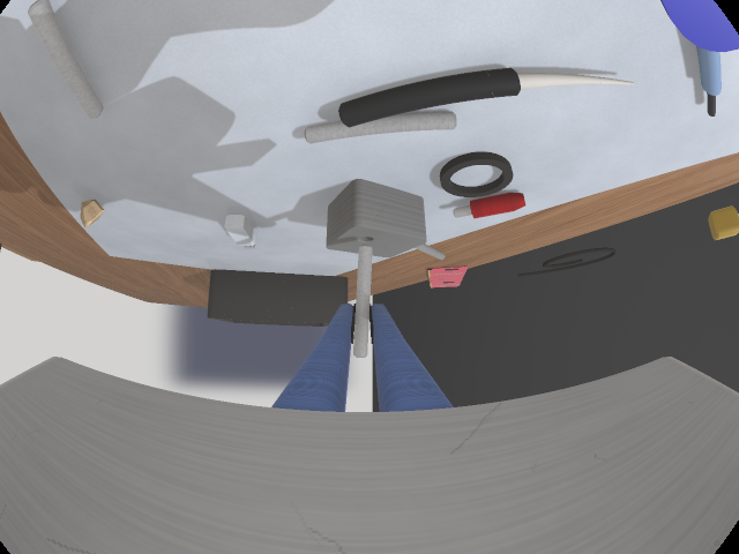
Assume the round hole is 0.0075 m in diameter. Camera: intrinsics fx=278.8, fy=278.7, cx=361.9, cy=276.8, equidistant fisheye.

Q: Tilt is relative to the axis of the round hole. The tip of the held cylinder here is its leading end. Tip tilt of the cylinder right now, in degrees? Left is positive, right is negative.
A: -3°
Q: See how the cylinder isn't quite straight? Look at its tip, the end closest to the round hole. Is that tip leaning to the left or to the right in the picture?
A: Right
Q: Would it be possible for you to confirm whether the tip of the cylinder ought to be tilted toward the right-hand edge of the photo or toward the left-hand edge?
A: It ought to be tilted toward the left-hand edge.
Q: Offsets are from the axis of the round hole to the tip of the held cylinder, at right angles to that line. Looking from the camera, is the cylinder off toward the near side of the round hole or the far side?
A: Near side
